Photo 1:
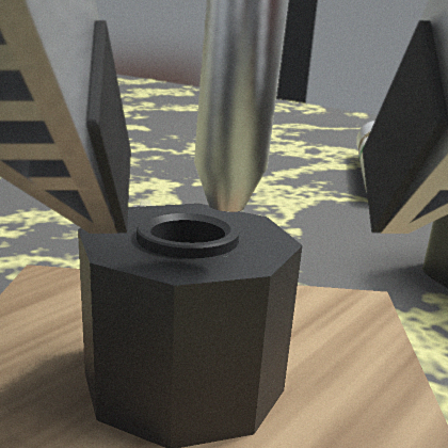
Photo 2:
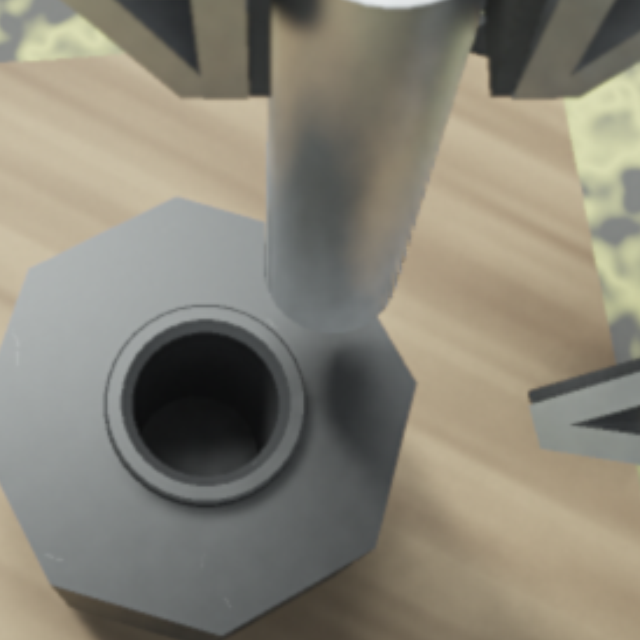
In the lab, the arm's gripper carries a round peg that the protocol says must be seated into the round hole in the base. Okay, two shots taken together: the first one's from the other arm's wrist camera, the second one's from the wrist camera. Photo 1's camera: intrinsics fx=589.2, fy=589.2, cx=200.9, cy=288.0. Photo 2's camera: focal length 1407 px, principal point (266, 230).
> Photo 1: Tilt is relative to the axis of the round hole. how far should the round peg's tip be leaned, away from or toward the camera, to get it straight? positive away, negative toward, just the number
+4°

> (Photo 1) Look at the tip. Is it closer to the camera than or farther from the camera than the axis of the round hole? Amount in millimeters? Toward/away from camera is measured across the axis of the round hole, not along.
14.5 mm closer

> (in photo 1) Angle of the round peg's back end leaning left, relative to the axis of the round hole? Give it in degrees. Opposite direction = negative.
-2

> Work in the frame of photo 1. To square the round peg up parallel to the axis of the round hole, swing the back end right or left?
Left
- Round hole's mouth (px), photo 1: (188, 227)
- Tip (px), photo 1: (226, 206)
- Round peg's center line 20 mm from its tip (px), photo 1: (237, 100)
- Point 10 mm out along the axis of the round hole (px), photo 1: (189, 183)
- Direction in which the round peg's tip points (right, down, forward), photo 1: [-0.08, 0.92, 0.38]
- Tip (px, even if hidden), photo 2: (327, 293)
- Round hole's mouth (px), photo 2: (206, 401)
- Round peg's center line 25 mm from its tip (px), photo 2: (340, 212)
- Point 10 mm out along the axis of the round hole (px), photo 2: (209, 382)
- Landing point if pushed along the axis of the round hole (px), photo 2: (317, 316)
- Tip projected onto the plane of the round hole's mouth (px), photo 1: (223, 253)

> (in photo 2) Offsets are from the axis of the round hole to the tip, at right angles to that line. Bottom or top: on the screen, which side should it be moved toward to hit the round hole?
bottom
